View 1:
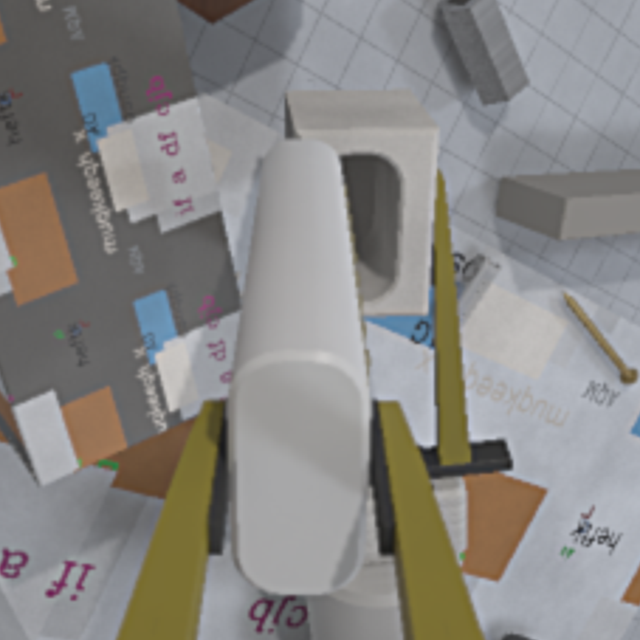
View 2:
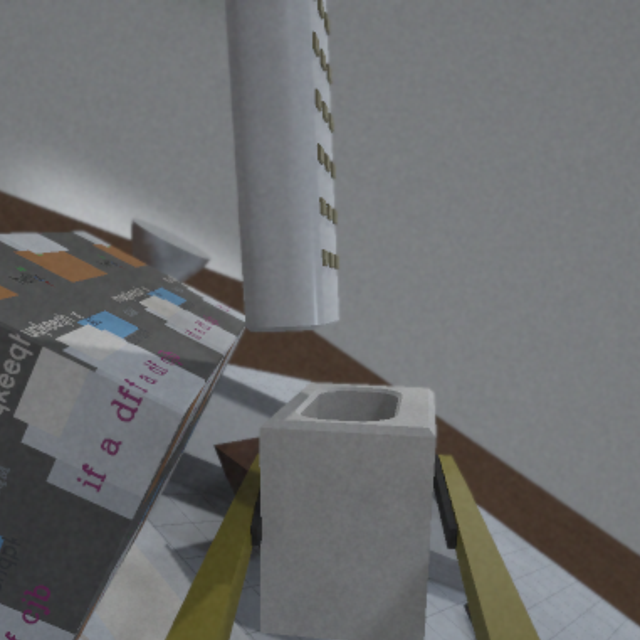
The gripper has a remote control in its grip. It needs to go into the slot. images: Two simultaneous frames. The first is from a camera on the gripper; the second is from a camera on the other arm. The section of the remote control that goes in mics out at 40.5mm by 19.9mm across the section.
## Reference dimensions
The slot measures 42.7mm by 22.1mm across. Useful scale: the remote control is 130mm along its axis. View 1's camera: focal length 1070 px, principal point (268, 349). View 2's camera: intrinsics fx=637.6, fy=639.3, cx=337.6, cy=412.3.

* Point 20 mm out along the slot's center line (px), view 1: (367, 257)
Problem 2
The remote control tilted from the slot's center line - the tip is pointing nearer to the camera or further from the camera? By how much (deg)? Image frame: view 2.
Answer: Nearer, 1.9°
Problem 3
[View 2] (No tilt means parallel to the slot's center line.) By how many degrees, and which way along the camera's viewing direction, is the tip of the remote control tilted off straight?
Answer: 1.9° toward the camera
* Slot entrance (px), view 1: (358, 231)
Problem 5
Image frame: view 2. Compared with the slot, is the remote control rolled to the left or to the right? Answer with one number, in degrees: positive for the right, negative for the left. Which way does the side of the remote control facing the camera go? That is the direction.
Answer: 0.1
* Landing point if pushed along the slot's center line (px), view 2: (295, 391)
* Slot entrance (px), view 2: (352, 401)
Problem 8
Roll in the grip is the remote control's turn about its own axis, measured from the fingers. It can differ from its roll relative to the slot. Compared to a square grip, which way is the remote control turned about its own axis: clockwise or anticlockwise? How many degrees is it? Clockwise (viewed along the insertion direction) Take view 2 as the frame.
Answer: 0.0°
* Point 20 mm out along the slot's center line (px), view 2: (355, 322)
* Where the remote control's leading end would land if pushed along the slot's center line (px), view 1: (296, 197)
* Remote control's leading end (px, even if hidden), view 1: (300, 217)
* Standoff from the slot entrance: 17 mm
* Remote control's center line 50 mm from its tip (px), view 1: (300, 286)
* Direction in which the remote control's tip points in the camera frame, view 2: [0.04, 0.98, 0.18]
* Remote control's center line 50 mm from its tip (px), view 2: (285, 128)
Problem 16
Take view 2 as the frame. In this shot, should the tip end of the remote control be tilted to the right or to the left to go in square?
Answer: It should be tilted to the left.
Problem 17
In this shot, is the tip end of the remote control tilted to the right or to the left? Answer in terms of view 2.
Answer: It's tilted to the right.
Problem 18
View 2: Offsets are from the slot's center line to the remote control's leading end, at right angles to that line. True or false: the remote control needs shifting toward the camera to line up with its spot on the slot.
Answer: True
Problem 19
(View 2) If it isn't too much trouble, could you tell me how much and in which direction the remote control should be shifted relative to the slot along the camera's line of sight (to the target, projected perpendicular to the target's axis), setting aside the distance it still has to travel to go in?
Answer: 13 mm toward the camera
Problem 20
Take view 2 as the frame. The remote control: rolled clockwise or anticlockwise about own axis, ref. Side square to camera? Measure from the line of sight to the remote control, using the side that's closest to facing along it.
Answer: Clockwise
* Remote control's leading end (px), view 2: (296, 327)
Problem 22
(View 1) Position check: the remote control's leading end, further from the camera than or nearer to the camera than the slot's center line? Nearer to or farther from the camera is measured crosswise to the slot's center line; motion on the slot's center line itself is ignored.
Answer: Nearer
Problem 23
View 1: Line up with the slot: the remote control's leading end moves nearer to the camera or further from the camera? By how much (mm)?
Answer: Further, 14 mm
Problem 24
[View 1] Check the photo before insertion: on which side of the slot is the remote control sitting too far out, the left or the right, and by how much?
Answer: The left, 13 mm
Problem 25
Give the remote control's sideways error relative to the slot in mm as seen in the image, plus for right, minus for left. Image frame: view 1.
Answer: -13 mm
